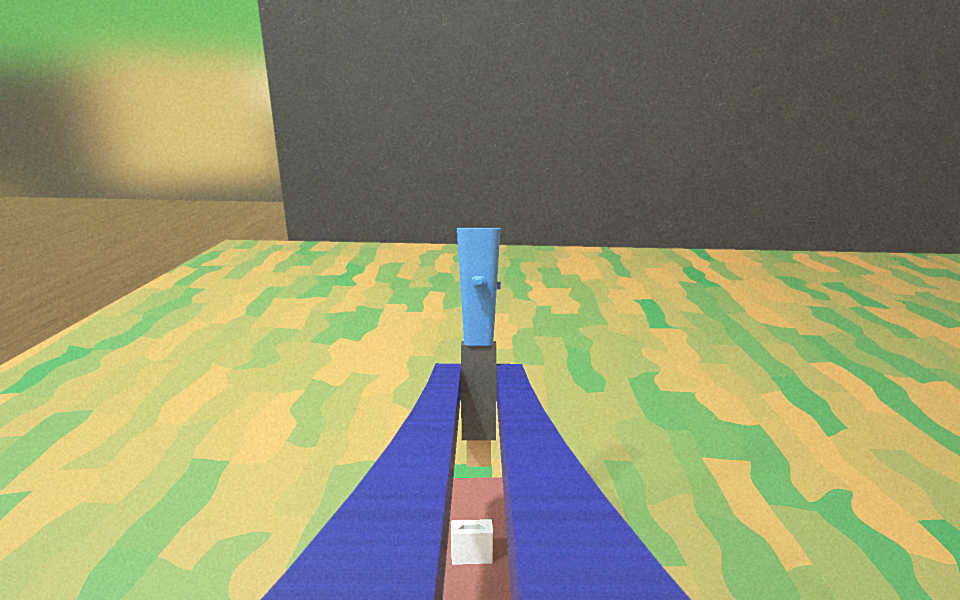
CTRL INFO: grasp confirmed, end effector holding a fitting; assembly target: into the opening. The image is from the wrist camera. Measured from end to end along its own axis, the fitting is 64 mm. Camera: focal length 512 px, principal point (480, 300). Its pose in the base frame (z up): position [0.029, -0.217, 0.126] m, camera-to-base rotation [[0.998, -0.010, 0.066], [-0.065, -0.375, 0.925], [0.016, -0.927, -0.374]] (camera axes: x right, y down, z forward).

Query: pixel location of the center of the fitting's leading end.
(478, 465)

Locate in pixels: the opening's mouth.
(472, 526)

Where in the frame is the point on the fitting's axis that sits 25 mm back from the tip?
(478, 377)

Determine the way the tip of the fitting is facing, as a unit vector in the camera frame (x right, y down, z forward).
[0.00, 0.99, 0.15]

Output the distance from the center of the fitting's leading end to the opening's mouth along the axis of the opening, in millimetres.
13.2

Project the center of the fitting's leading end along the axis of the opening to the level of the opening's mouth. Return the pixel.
(478, 508)

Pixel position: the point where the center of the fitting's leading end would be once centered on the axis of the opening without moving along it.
(472, 481)

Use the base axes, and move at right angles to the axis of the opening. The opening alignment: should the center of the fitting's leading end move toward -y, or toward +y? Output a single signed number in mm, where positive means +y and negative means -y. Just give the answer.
-7.7

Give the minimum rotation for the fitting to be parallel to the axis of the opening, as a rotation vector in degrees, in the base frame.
[4, 0, 0]

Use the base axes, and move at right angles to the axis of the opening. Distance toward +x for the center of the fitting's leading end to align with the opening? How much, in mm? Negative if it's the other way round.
-2.2

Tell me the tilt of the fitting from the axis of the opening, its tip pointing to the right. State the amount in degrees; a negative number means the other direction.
0

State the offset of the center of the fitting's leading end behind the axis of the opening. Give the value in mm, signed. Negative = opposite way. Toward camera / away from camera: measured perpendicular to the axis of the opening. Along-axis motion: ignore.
7.9

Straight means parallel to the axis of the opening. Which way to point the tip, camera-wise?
Away from the camera.

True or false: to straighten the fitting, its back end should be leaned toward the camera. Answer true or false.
true

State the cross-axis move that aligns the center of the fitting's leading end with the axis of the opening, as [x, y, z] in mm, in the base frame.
[-2.2, -7.7, 1.3]
